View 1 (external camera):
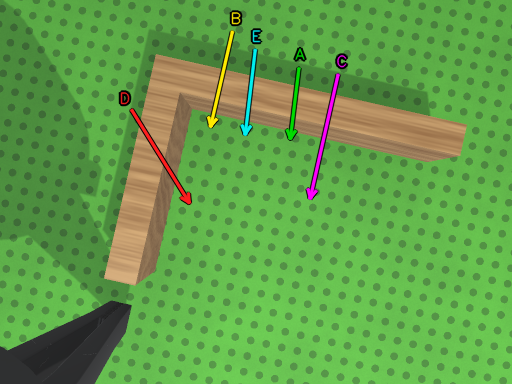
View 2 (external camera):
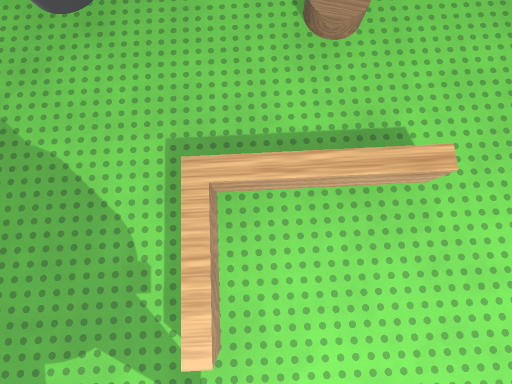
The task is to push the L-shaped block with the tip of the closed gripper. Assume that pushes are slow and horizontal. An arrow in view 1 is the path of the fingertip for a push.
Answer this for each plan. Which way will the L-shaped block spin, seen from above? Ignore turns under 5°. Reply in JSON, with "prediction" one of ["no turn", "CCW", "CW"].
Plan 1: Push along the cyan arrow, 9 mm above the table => {"prediction": "no turn"}
